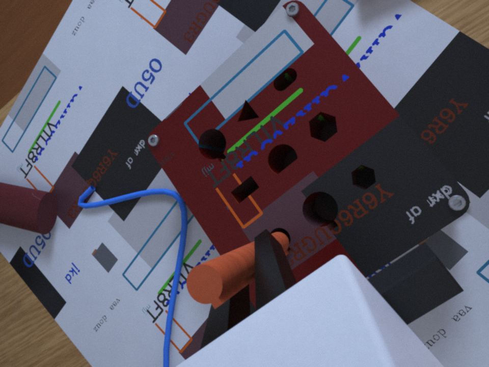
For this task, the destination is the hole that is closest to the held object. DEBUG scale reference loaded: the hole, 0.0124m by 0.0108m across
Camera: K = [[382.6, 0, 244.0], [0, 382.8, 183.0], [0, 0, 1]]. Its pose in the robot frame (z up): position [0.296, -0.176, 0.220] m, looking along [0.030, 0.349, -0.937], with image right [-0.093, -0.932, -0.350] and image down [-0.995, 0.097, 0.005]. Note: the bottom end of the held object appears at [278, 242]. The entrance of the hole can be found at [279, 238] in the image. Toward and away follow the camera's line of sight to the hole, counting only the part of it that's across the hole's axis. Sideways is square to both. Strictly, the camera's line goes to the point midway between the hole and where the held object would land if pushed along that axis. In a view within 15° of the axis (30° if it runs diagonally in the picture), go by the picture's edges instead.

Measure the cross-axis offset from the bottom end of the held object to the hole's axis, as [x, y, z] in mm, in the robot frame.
[1.5, 0.0, 0.0]

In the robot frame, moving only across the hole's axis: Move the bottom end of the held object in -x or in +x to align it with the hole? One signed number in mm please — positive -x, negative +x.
-1

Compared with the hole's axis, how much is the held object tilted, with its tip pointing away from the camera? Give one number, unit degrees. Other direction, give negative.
3

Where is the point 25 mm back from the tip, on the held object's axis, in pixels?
[264, 250]

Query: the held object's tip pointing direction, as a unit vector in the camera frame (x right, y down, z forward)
[0.31, 0.02, 0.95]

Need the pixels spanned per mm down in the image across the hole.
2.1

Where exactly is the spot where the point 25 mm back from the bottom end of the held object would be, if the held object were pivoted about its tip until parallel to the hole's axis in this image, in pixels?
[262, 251]

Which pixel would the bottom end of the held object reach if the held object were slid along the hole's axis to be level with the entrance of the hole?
[280, 241]

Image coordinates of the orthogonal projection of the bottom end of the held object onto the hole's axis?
[278, 239]

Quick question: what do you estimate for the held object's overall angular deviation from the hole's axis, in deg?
3°
